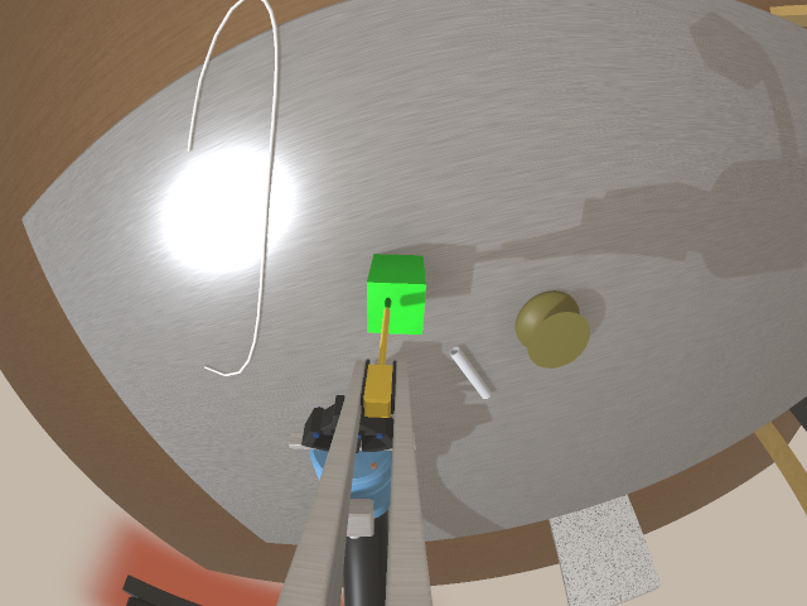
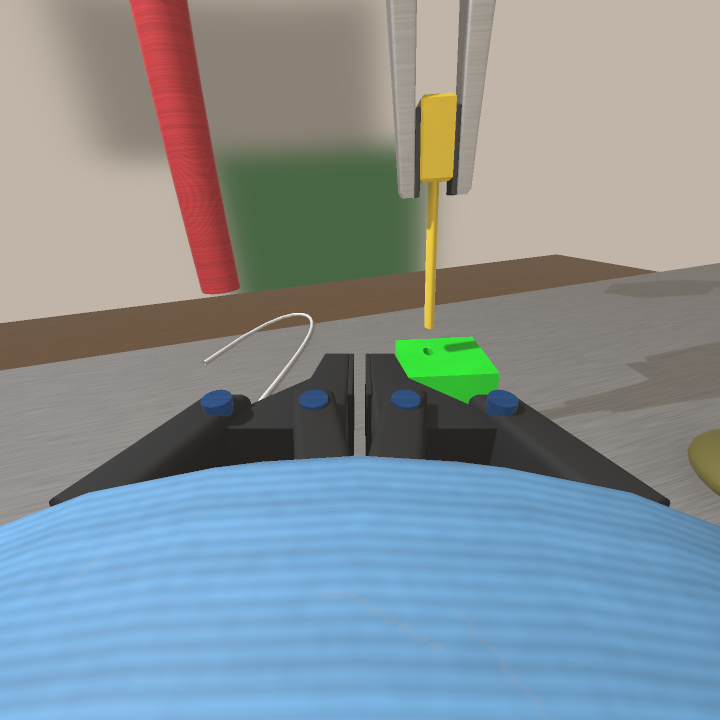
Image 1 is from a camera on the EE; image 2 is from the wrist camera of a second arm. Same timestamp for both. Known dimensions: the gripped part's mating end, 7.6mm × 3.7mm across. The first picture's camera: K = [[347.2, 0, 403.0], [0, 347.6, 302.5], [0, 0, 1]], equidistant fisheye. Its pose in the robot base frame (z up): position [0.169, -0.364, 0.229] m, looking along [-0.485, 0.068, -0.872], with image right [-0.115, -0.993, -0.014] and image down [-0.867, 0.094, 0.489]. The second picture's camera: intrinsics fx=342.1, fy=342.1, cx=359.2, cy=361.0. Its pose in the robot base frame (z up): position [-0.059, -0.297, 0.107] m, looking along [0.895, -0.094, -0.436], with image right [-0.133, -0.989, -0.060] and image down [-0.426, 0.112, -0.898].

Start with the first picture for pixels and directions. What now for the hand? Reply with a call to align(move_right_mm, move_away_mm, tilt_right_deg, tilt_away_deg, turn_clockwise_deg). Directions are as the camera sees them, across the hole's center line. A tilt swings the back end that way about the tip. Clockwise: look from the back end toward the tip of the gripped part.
align(0.1, -0.1, 0, 0, 0)
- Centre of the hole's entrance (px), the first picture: [388, 303]
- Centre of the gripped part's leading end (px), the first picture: [387, 312]
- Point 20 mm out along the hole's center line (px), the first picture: [386, 320]
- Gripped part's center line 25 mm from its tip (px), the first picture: [384, 337]
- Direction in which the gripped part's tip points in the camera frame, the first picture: [0.01, -0.49, 0.87]
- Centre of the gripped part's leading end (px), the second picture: [429, 326]
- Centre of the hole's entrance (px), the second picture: [428, 351]
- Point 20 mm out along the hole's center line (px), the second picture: [429, 305]
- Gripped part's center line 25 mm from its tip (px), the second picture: [430, 264]
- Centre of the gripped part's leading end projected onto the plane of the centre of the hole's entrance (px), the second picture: [428, 351]
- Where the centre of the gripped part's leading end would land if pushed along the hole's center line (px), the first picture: [388, 303]
